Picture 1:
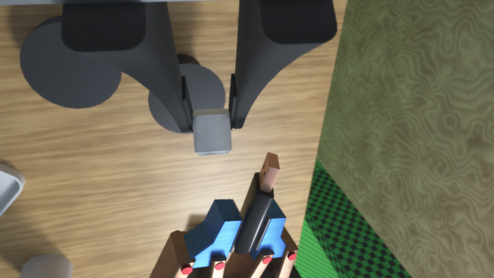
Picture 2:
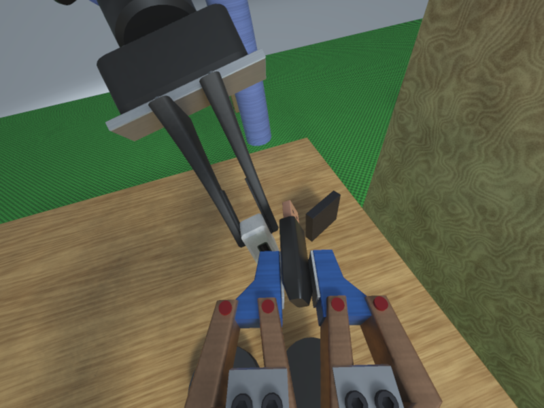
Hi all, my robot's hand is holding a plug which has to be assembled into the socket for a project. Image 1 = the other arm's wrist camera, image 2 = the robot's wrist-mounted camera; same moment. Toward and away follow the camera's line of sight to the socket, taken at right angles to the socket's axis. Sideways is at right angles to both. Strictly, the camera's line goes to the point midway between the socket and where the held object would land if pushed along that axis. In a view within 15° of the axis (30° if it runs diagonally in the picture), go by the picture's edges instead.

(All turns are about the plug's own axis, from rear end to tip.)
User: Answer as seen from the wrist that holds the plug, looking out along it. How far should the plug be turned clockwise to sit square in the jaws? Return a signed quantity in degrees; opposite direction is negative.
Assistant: 23
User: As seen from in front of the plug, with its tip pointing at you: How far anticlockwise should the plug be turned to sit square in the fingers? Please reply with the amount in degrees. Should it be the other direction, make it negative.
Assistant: 23
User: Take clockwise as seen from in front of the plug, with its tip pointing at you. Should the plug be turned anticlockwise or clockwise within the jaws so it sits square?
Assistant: Anticlockwise
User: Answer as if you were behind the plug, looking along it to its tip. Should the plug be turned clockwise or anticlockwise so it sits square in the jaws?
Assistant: Clockwise
